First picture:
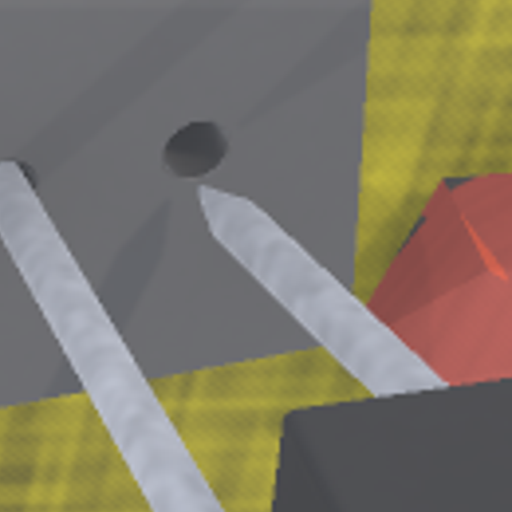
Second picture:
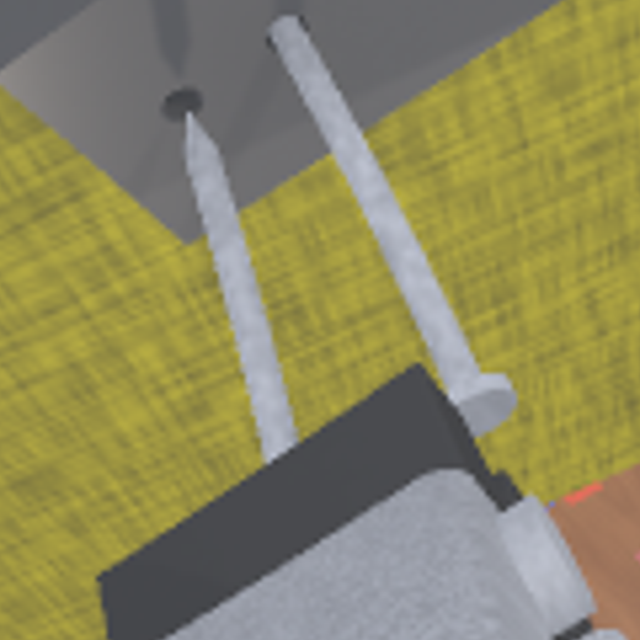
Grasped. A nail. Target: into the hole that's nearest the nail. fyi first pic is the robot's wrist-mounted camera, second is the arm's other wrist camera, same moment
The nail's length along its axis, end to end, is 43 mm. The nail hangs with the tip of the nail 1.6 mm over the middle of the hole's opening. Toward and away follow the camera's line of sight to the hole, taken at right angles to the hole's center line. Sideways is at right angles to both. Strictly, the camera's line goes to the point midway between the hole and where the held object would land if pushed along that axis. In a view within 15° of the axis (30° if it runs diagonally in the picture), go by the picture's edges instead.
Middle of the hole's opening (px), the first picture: (196, 151)
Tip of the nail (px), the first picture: (200, 188)
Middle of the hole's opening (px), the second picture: (182, 105)
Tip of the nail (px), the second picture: (188, 113)
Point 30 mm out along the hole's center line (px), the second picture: (356, 510)
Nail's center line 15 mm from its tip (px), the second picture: (247, 316)
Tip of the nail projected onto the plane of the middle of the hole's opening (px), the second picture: (180, 95)
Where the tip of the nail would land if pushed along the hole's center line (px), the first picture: (187, 170)
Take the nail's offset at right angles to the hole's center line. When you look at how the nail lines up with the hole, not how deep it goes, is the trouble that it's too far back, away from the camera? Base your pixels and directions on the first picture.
Yes
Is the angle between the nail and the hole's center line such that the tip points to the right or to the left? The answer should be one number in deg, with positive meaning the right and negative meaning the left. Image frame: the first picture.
-6.4
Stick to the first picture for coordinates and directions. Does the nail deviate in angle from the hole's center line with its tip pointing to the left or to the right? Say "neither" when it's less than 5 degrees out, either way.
Left
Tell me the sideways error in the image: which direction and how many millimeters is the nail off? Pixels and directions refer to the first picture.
Left, 1 mm
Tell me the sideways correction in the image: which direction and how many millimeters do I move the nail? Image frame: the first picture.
Right, 1 mm
